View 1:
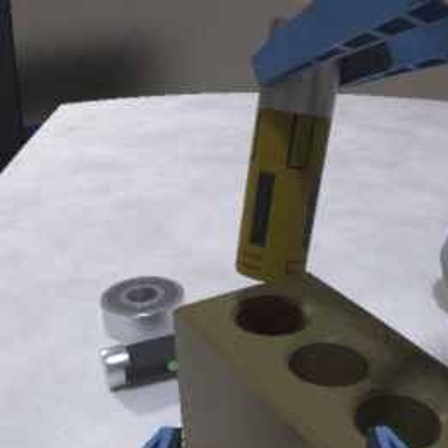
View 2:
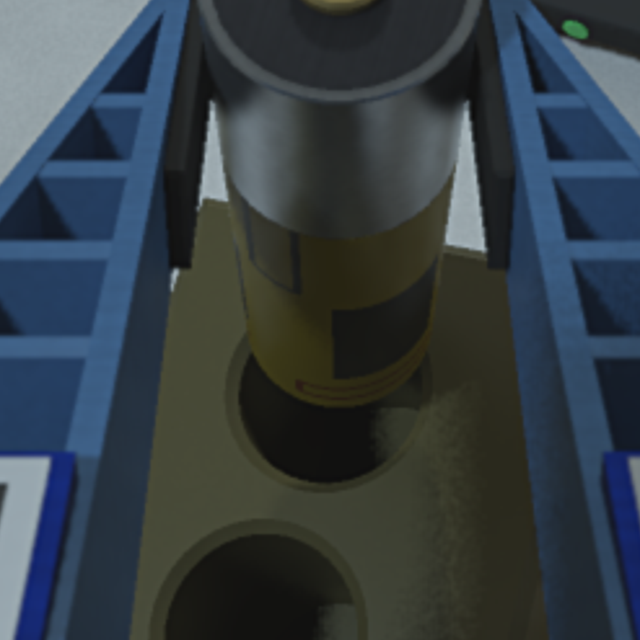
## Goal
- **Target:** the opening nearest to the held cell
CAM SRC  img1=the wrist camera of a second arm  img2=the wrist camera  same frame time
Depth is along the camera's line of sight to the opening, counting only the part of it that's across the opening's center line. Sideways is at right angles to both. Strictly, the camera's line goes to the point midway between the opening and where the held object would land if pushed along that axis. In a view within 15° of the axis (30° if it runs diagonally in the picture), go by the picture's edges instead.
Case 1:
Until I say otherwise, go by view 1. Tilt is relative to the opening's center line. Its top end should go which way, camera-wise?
Toward the camera.

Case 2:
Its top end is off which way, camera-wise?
Away from the camera.

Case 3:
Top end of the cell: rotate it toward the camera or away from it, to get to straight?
Toward

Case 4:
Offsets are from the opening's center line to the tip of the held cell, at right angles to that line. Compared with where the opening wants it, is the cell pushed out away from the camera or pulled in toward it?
Pushed out

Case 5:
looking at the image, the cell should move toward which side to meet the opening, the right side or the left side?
the right side

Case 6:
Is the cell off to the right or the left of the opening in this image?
The left

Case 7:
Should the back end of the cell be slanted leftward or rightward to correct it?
It should be slanted leftward.

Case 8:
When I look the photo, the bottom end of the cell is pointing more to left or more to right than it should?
left
